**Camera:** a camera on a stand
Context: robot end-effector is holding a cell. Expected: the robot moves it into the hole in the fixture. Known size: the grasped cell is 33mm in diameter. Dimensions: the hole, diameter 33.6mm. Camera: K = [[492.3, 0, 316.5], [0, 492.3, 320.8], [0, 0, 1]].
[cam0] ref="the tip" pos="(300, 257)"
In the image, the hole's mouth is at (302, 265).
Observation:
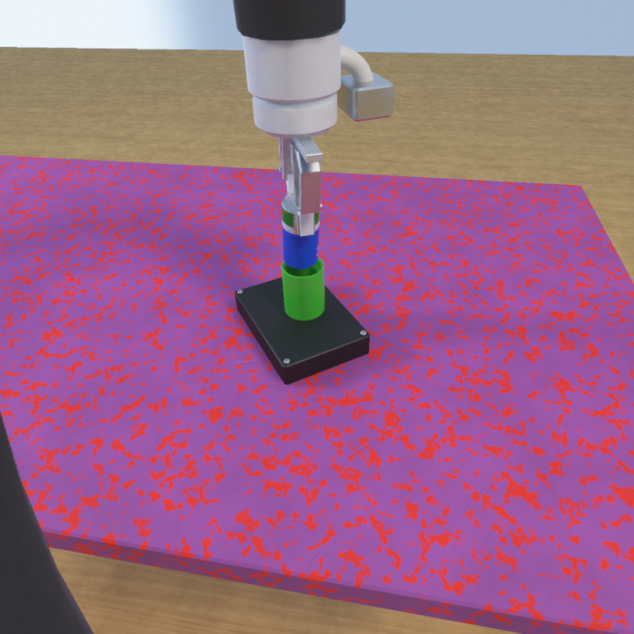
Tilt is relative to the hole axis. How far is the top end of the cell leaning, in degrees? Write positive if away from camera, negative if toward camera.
-8°
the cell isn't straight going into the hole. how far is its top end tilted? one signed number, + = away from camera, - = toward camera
-8°
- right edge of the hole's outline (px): (320, 264)
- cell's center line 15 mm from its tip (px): (300, 245)
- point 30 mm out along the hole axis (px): (301, 238)
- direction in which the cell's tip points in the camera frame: [-0.03, 0.67, 0.74]
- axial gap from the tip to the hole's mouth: 8.1 mm
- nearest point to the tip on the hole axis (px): (302, 258)
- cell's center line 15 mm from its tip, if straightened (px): (299, 243)
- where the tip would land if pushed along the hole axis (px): (300, 264)
